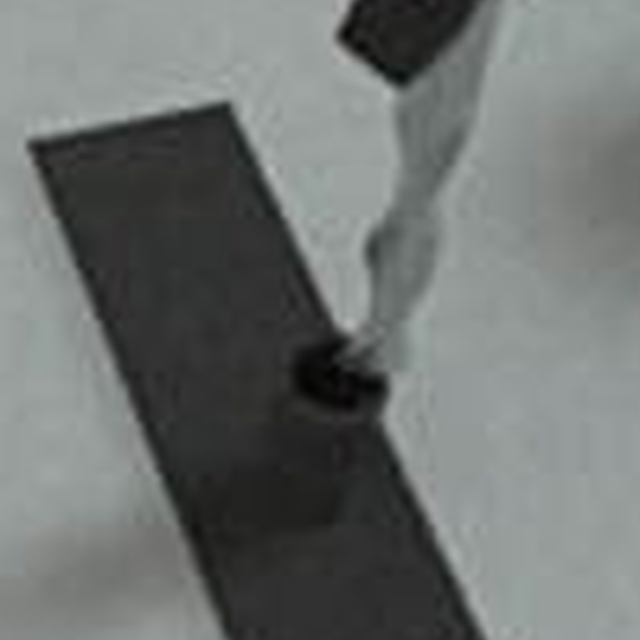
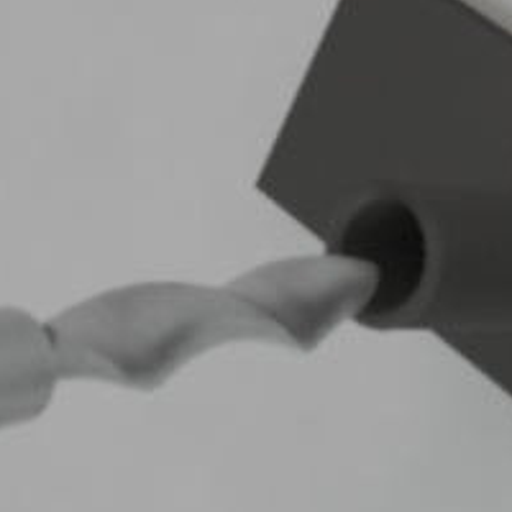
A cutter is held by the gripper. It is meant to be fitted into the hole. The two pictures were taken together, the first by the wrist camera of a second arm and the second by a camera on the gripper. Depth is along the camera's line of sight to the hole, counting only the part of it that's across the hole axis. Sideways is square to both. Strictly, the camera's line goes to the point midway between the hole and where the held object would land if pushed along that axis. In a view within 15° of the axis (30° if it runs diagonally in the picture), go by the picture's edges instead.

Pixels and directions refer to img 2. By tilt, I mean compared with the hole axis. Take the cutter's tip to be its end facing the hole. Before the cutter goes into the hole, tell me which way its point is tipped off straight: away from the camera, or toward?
Away
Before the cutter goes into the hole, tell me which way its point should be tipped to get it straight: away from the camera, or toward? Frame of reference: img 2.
Toward
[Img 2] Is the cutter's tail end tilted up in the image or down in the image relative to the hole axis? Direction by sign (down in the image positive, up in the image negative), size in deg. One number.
7
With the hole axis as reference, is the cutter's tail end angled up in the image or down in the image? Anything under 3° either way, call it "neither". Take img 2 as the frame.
down
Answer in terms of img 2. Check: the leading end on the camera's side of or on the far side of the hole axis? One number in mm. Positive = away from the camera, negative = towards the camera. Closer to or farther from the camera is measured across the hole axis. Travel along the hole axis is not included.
2
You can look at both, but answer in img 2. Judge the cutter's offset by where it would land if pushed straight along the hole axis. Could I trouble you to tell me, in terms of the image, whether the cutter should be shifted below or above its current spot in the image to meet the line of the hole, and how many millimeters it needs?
Above, 4 mm
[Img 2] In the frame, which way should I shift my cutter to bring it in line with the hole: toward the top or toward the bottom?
top
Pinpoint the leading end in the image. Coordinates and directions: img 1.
(372, 363)
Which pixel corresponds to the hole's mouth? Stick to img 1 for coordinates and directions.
(334, 374)
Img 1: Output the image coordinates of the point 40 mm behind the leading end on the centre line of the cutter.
(434, 109)
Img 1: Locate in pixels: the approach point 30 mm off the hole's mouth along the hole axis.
(387, 227)
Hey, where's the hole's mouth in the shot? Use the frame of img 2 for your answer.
(378, 253)
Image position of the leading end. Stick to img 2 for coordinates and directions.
(345, 295)
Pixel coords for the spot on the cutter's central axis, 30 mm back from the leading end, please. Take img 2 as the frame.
(114, 343)
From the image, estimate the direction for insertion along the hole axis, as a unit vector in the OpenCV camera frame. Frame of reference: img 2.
[0.65, 0.04, 0.76]
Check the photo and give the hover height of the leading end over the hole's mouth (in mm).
1 mm
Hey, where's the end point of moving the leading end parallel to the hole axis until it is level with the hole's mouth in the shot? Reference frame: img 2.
(355, 295)
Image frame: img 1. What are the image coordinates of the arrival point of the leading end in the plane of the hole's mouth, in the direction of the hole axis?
(370, 369)
